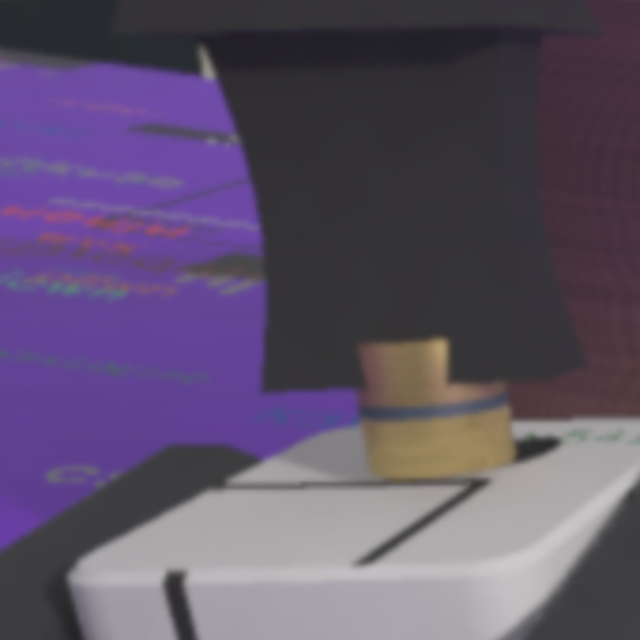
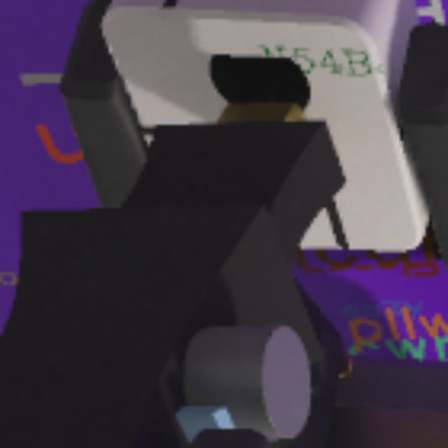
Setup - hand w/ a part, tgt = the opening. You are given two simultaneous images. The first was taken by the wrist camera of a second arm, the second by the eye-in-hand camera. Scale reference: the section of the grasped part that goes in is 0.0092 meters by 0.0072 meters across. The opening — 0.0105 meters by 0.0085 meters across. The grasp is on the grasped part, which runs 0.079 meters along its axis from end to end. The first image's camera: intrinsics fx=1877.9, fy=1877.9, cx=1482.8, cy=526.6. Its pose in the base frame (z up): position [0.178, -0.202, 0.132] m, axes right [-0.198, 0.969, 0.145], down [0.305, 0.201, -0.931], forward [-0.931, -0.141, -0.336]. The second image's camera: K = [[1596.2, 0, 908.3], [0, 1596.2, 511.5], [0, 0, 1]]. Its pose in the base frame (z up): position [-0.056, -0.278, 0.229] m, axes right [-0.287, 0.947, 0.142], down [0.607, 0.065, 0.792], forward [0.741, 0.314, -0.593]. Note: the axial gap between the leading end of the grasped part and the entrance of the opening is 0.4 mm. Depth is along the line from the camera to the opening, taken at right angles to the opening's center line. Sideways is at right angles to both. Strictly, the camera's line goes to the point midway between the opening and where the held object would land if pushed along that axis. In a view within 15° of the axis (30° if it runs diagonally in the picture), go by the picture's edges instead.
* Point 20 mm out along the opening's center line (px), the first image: (428, 175)

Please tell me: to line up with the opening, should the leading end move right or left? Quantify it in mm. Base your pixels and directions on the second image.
Left, 2.4 mm
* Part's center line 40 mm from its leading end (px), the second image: (139, 356)
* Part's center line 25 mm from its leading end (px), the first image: (387, 101)
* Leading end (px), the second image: (269, 122)

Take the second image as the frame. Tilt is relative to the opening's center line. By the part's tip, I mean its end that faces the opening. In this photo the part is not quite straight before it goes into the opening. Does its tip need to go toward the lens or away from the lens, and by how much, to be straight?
Toward the lens, 5°

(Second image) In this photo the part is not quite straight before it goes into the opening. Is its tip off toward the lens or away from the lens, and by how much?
Away from the lens, 5°
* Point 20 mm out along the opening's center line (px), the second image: (208, 205)
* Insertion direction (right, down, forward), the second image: [0.01, -0.79, 0.62]

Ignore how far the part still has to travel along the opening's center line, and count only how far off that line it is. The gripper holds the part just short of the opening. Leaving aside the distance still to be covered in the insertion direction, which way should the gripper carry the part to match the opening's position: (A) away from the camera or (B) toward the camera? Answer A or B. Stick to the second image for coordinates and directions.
B

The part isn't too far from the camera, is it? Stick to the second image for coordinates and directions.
Yes, it is.
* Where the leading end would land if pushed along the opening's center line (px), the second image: (270, 120)
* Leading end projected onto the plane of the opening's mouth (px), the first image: (445, 472)

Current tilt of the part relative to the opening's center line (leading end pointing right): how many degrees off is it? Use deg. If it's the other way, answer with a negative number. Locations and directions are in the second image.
4

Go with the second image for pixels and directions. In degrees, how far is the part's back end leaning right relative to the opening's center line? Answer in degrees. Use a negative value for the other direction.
-4
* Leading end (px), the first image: (443, 466)
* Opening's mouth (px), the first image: (482, 451)
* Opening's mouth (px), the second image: (260, 81)

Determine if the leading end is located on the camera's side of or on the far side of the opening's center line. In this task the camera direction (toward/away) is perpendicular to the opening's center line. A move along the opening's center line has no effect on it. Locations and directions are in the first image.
Camera's side
